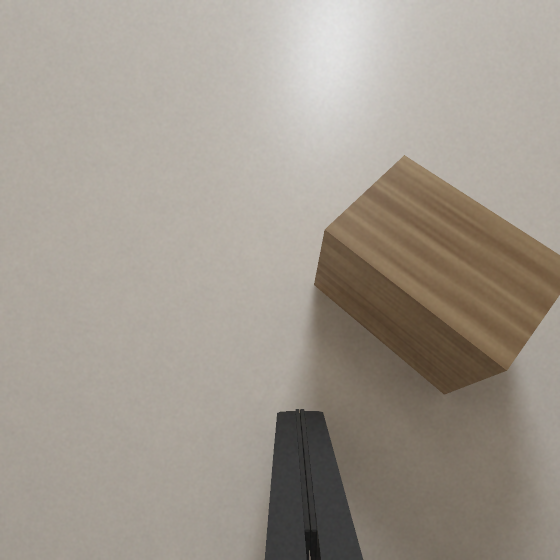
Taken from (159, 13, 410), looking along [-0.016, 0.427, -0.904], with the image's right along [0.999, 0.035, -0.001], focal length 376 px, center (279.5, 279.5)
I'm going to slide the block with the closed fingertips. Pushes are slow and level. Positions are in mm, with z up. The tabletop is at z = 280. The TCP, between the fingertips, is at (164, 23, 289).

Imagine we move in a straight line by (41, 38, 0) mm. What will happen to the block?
It slides, and turns counterclockwise by about 25° (seen from above).

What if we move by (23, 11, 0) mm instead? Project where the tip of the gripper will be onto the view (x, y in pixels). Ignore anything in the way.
(375, 385)
